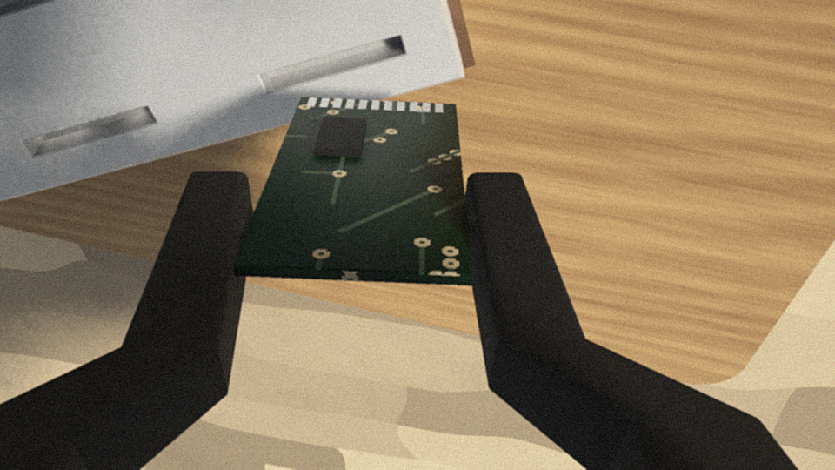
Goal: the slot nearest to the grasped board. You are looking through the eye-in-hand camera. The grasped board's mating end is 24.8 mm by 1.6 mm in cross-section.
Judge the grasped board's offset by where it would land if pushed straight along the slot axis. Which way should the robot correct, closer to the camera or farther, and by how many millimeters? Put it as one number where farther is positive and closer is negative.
+2.5 mm

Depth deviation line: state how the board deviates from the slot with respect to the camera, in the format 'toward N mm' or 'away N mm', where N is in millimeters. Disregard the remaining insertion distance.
toward 2.5 mm

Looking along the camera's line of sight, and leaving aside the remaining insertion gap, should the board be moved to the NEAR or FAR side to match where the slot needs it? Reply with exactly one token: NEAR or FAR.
FAR

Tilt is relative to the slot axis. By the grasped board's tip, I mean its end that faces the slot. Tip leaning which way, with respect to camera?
Away from the camera.

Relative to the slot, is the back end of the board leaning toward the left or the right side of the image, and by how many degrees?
Toward the left side, 3 degrees

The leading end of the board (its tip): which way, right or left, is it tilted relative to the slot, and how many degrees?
Right, 3°

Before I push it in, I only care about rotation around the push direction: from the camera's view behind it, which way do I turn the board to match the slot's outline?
Counterclockwise

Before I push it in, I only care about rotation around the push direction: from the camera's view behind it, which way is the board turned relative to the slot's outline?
Clockwise

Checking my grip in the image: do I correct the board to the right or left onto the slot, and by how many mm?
Left, 8.4 mm

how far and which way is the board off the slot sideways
8.4 mm right
